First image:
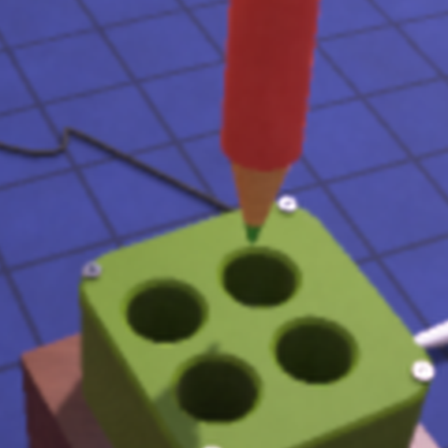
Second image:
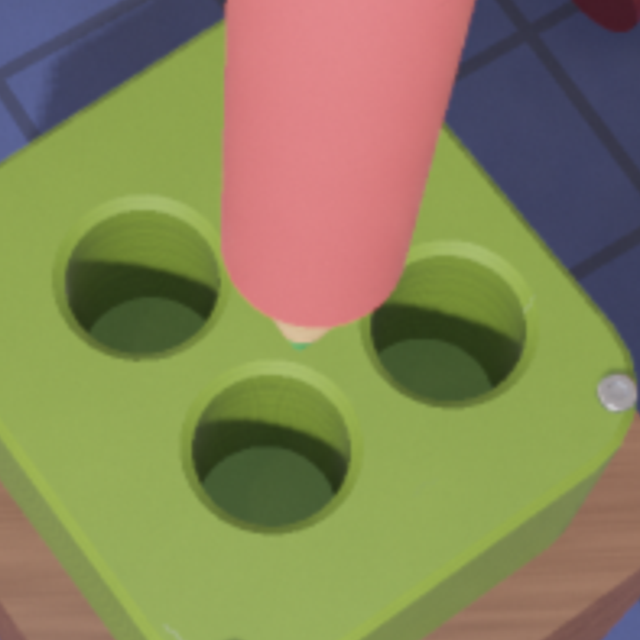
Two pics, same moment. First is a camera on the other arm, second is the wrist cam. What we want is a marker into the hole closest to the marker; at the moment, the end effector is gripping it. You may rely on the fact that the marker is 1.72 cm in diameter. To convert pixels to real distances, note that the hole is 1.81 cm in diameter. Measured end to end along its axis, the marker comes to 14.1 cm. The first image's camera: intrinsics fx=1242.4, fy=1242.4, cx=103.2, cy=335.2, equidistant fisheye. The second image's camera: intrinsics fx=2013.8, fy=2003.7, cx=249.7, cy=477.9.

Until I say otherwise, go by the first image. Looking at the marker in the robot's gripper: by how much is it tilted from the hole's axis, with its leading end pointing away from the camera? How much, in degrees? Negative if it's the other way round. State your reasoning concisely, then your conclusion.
If it were straight, the marker would be seen about 46° from end-on
It's seen about 46° from end-on
Its top leans 46 - 46 = 0°
So: 0
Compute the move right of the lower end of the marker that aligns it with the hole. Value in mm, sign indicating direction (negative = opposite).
2.7
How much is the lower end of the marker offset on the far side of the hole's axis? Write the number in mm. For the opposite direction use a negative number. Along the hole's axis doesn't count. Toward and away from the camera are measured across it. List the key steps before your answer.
The first image: leading end at (251, 241), hole at (259, 276)
The second image: leading end at (299, 342), hole at (271, 446)
Let g be the gap along the axis, d the offset away from the first image's camera, and s the offset to the right in the first image
s ≈ -2.7 mm
In the first image it looks 7.6 mm out along the axis: 0.7 g + 0.72 d = 7.6
In the second image it looks 11.1 mm out along the axis: 0.3 g - 0.95 d - 0.1 s = 11.1
Solving: g = 17.0 mm, d = -6.0 mm
So: -6.0
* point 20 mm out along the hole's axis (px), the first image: (267, 215)
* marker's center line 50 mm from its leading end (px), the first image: (269, 59)
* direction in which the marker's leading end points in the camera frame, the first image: [0.01, 0.67, 0.75]
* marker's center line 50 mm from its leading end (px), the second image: (329, 137)
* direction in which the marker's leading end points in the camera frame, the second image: [-0.02, 0.27, 0.96]
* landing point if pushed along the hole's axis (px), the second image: (294, 394)
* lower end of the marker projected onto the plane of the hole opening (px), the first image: (245, 293)
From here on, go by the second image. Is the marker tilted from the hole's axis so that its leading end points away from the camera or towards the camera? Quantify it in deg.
away, 1 degree
